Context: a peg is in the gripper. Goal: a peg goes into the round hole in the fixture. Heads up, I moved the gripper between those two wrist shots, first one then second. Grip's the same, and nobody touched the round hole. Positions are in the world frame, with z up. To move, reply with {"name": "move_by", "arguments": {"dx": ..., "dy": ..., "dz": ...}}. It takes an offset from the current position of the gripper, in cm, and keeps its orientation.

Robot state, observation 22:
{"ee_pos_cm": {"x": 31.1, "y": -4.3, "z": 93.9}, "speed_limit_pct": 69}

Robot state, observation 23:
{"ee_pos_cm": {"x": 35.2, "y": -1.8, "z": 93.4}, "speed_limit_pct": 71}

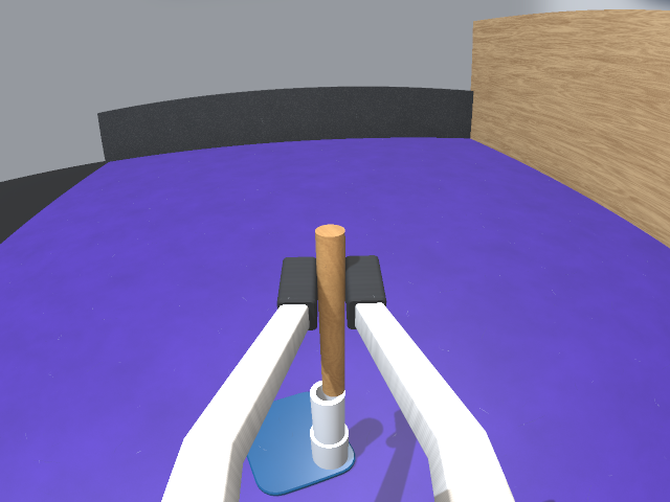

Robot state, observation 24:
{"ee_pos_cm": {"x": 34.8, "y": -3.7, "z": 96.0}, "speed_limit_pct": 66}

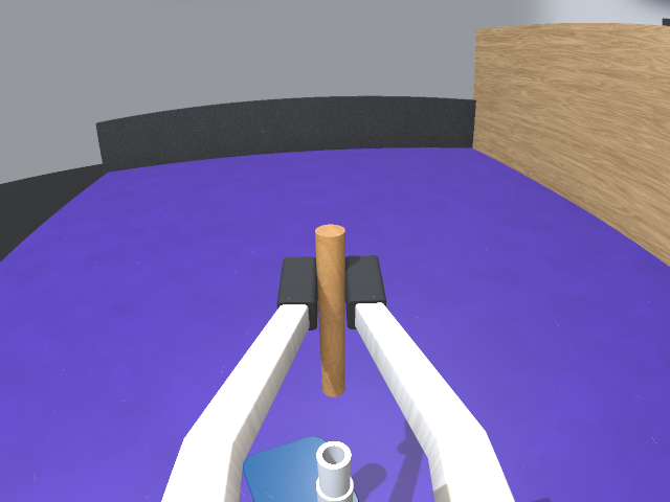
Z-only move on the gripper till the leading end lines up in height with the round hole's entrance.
{"name": "move_by", "arguments": {"dx": 0.0, "dy": 0.0, "dz": -5.1}}
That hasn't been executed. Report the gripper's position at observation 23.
{"x": 35.2, "y": -1.8, "z": 93.4}
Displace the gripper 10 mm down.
{"name": "move_by", "arguments": {"dx": 0.0, "dy": 0.0, "dz": -1.0}}
